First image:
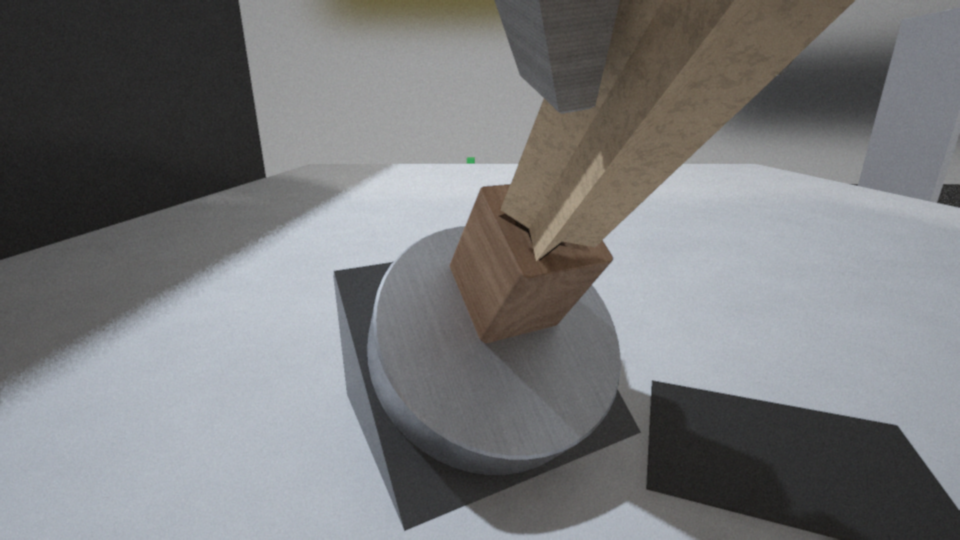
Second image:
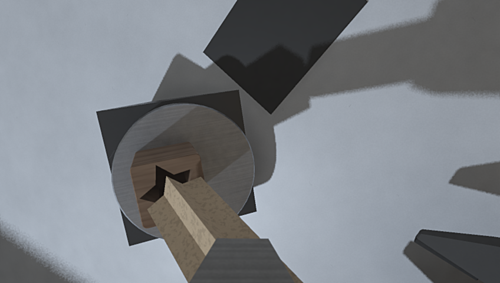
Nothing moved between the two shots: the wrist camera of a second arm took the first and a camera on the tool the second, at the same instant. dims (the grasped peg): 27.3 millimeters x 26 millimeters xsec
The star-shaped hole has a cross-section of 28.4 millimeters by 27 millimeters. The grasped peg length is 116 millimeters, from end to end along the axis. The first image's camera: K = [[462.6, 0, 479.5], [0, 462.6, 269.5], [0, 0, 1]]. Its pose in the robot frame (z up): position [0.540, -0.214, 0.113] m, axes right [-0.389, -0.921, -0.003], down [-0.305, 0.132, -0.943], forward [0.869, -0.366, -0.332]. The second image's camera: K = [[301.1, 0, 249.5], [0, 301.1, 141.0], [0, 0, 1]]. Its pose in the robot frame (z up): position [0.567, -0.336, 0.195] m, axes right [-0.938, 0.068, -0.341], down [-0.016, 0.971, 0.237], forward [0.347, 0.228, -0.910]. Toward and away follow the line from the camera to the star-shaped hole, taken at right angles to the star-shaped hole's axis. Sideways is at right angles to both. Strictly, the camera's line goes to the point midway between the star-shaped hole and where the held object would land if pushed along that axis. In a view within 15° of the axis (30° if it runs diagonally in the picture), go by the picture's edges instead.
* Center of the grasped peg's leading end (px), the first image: (552, 215)
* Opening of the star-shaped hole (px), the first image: (546, 222)
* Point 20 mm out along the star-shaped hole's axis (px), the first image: (577, 172)
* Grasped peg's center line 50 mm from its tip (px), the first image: (631, 96)
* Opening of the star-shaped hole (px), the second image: (171, 191)
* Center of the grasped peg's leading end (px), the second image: (178, 198)
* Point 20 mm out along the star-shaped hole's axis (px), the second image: (174, 205)
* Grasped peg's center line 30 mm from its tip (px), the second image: (206, 236)
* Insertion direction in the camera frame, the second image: [-0.30, -0.15, 0.94]
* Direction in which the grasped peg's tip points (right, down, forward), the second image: [-0.55, -0.35, 0.76]
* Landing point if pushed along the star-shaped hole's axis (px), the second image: (177, 194)
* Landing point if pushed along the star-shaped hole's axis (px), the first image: (543, 229)
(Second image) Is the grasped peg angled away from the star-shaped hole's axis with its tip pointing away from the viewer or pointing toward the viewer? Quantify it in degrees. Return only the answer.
Toward, 15.6 deg
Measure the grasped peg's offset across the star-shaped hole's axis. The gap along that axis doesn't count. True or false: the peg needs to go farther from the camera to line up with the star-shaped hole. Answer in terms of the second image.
False
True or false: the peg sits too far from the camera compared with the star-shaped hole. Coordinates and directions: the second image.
True
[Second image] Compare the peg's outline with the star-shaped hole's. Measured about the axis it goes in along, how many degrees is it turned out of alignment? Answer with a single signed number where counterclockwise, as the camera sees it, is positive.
-3.0 degrees
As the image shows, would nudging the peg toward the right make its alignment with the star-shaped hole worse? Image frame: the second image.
Yes
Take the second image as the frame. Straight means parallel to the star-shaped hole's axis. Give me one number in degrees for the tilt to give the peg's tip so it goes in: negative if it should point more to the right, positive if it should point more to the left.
-14.1°
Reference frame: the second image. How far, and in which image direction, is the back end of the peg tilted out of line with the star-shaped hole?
14.1° to the right
